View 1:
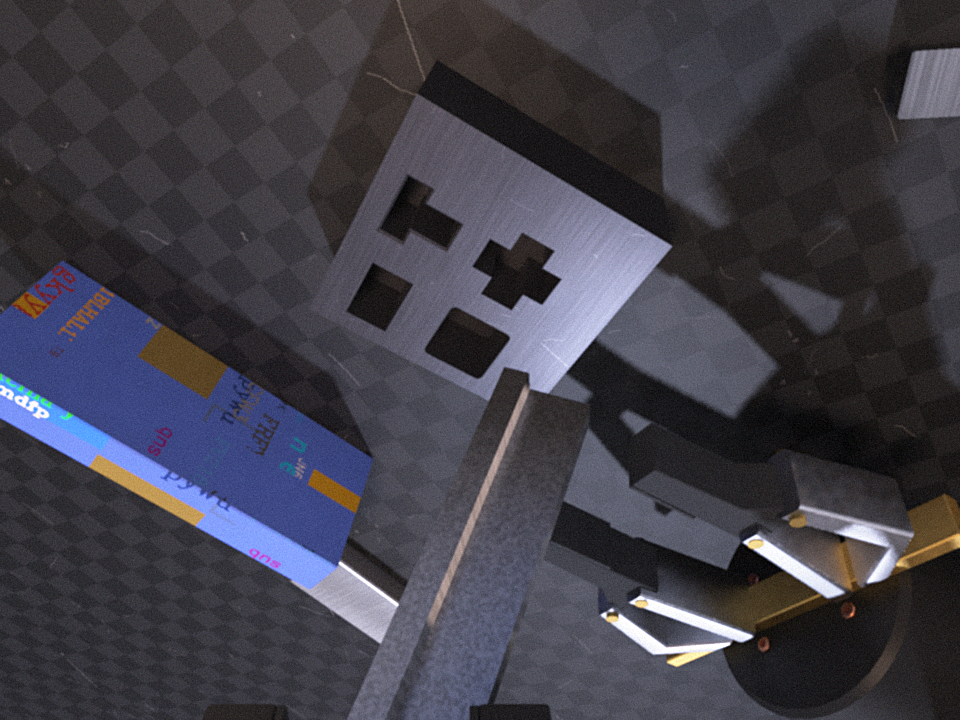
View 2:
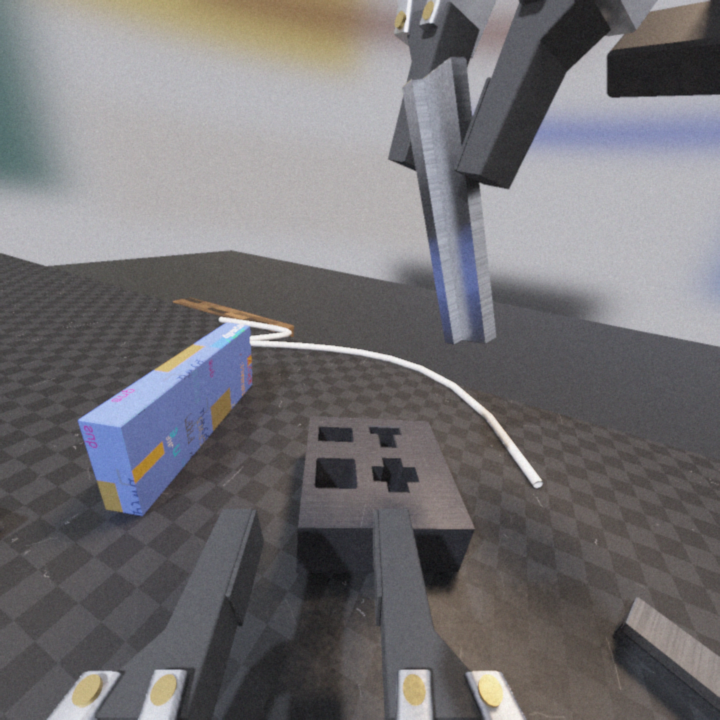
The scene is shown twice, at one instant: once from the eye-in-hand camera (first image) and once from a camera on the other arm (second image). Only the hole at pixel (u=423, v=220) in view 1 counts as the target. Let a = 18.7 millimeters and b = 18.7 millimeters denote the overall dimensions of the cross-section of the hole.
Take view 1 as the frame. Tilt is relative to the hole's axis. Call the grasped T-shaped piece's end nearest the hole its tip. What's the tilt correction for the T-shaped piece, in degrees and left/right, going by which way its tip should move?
11° left
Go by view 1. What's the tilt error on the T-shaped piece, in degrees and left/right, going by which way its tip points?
11° right
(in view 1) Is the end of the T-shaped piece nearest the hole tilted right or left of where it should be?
right
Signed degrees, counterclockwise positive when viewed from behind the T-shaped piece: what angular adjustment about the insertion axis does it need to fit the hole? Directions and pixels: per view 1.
-30
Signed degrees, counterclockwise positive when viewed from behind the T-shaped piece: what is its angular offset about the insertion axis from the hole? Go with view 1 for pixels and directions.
+30
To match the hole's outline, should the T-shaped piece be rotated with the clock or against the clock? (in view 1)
with
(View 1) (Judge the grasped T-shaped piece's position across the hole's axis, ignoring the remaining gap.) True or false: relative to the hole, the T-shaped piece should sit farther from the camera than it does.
True
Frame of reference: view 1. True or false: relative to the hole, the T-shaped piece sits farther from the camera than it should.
False
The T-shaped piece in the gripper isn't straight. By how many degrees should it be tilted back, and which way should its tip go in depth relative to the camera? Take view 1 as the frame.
18°, tip away from the camera
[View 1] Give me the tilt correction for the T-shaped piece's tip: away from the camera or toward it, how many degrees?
Away from the camera, 18°
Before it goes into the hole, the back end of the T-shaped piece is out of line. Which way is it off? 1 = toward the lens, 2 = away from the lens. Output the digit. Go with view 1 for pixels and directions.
2
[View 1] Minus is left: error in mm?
36.5 mm
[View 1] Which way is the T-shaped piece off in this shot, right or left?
It's off to the right.
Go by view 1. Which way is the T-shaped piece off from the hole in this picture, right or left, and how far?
Right, 36.5 mm
